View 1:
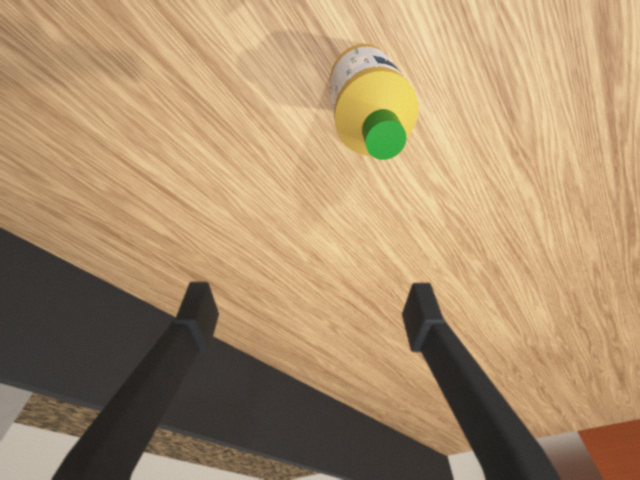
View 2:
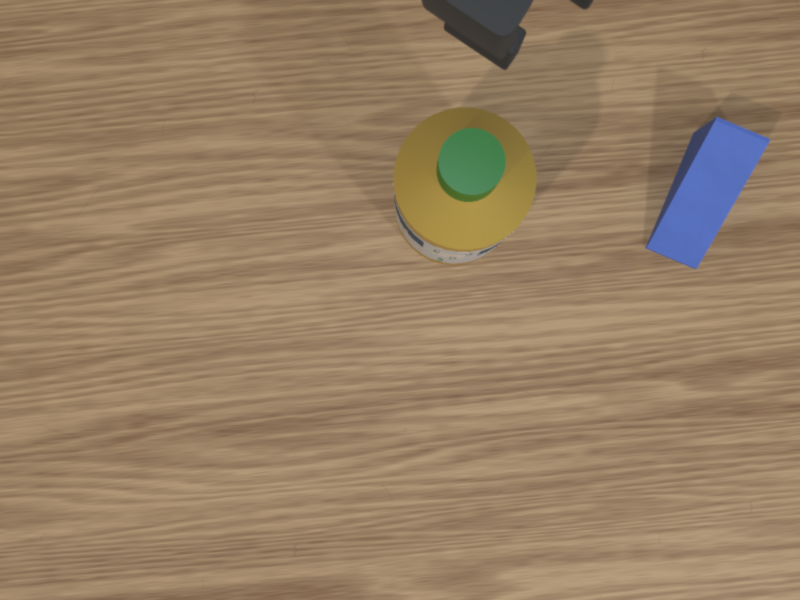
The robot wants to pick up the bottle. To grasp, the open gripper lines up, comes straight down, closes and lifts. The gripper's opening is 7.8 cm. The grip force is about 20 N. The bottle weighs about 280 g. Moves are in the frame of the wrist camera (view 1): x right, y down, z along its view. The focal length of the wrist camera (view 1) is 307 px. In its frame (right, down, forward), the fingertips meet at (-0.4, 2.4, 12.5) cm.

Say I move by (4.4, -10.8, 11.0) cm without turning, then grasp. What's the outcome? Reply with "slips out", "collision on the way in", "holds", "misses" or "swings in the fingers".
holds

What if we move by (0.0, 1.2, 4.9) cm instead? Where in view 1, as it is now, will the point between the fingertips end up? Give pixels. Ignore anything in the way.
(313, 303)

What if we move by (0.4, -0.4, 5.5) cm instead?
(320, 273)

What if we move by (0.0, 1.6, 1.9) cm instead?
(312, 325)

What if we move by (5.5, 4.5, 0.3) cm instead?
(442, 405)

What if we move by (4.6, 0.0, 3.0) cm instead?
(403, 287)

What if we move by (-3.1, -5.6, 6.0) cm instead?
(263, 187)

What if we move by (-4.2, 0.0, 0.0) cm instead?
(207, 298)

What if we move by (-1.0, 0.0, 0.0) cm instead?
(286, 298)
